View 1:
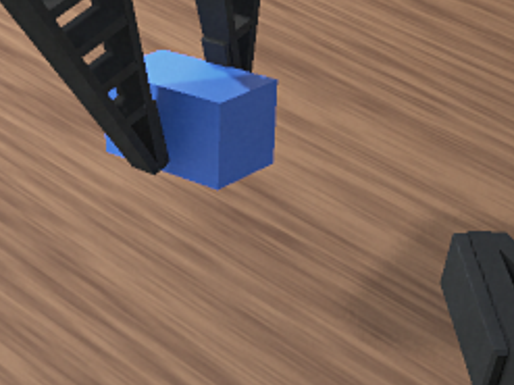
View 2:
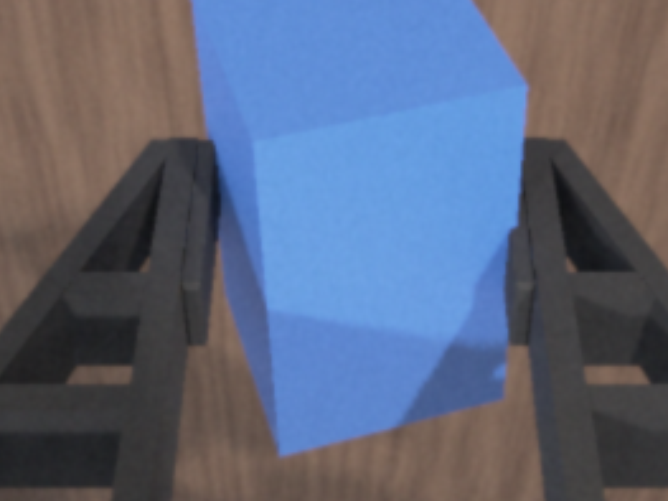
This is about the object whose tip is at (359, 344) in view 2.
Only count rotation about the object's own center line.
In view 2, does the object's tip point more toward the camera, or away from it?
away

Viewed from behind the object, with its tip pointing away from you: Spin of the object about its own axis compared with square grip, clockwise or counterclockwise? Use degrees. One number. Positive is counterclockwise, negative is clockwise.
+17

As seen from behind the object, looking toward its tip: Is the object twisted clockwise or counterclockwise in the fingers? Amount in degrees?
counterclockwise, 17 degrees

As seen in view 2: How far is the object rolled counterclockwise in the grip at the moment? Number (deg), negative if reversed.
+17
